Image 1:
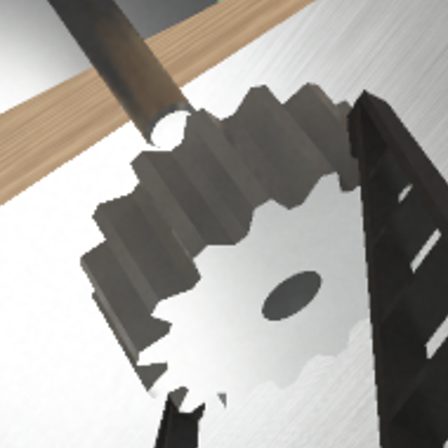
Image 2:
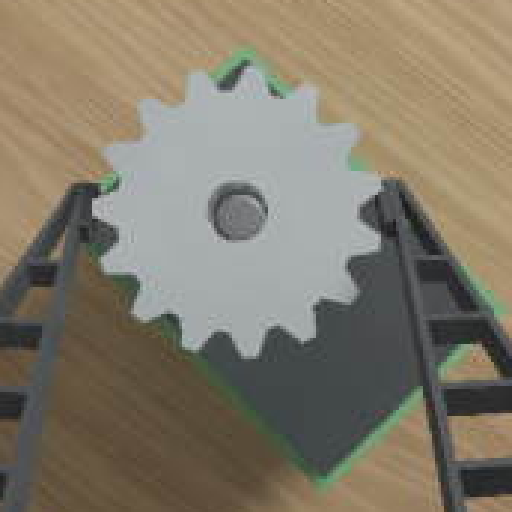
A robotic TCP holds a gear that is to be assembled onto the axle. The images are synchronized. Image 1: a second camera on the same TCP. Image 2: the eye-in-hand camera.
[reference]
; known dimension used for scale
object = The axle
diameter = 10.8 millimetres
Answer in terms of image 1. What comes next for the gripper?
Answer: It's lined up and straight, so slide it straight on.
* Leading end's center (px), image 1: x=228, y=207
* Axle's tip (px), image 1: x=173, y=129
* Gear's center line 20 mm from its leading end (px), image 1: x=287, y=290
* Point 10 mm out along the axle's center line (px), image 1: x=199, y=165
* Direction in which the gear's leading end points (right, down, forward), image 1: [-0.52, -0.61, 0.59]
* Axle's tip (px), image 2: x=241, y=217
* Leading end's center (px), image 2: x=239, y=215
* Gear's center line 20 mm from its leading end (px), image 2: x=237, y=211
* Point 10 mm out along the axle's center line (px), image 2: x=240, y=216
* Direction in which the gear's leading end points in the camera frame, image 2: [-0.01, 0.19, 0.98]
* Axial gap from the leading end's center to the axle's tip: 20.9 mm
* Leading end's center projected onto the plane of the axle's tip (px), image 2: x=241, y=218
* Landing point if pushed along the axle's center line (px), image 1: x=172, y=129
